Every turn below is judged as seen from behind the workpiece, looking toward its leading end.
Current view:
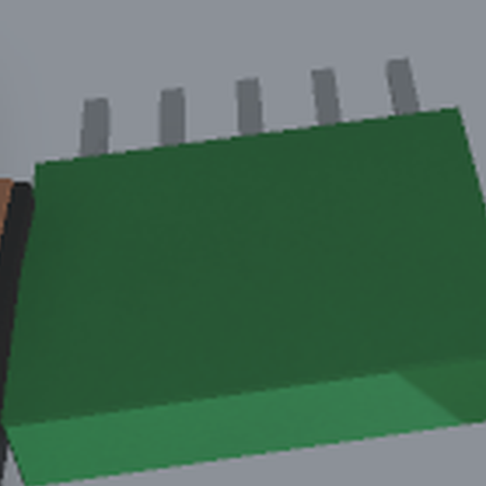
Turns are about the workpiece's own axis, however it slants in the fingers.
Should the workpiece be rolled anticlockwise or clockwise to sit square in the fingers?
clockwise
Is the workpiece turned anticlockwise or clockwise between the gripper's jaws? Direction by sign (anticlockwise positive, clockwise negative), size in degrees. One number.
+7
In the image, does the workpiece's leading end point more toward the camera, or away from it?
away
